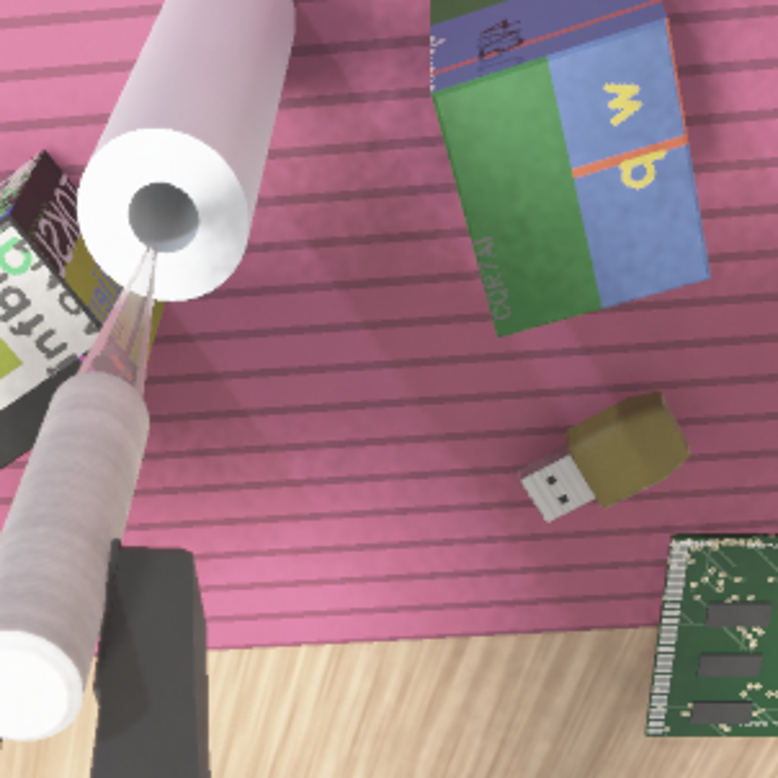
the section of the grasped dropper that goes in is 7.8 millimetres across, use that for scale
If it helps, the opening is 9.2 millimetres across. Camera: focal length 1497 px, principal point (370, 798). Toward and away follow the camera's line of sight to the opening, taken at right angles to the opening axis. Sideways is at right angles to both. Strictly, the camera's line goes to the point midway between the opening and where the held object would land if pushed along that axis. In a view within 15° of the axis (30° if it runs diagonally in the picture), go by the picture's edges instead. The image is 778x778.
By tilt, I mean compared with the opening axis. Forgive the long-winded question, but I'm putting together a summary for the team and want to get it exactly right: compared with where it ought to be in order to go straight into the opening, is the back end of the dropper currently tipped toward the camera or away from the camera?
Toward
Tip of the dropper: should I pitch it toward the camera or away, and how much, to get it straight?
Toward, 5°
